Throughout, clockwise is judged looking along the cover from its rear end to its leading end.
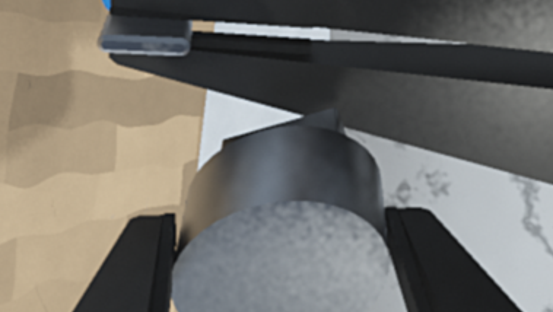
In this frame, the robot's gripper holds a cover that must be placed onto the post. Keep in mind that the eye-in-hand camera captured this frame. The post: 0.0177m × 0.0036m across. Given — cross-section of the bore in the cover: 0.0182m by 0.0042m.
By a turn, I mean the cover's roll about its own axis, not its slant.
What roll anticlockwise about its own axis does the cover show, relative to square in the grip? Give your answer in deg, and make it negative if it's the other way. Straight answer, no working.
18
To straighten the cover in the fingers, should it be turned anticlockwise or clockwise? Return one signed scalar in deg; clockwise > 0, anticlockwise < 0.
18
